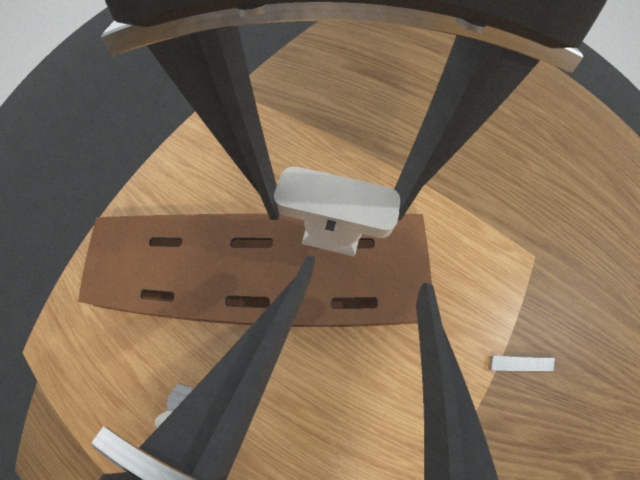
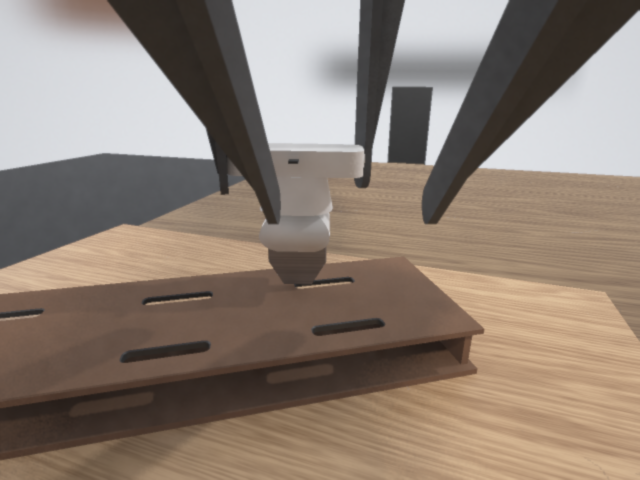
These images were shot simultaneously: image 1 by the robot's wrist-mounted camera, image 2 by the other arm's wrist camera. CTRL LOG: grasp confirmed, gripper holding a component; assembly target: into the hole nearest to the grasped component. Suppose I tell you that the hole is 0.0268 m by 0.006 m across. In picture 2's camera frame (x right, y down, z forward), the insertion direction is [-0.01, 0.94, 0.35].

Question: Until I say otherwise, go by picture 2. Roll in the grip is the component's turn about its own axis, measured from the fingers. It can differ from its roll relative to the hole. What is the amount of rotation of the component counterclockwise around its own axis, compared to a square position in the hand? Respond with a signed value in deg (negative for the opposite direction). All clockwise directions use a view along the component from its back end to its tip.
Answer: -14

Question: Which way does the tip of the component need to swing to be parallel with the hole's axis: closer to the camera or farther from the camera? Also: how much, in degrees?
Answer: closer, 1°

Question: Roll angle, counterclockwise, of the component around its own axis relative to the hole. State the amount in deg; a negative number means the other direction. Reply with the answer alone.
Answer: -14

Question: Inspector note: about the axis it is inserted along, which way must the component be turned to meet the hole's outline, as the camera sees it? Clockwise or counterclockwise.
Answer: counterclockwise

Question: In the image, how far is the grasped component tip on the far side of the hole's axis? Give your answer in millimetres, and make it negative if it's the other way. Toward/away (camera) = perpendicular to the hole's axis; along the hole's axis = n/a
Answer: -3.0

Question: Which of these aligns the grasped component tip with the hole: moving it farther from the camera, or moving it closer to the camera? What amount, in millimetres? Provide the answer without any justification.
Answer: farther, 3.0 mm
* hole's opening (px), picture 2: (324, 282)
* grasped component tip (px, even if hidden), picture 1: (332, 243)
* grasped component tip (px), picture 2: (297, 283)
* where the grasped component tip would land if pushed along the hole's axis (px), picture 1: (332, 243)
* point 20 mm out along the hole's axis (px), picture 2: (325, 240)
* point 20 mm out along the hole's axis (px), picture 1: (356, 230)
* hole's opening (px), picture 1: (352, 243)
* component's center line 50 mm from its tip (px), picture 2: (296, 170)
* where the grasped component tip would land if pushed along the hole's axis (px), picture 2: (297, 285)

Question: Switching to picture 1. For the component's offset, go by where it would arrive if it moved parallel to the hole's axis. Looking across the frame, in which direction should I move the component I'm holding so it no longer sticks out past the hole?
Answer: To the right.

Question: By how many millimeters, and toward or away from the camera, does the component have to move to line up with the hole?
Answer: 3.2 mm away from the camera.
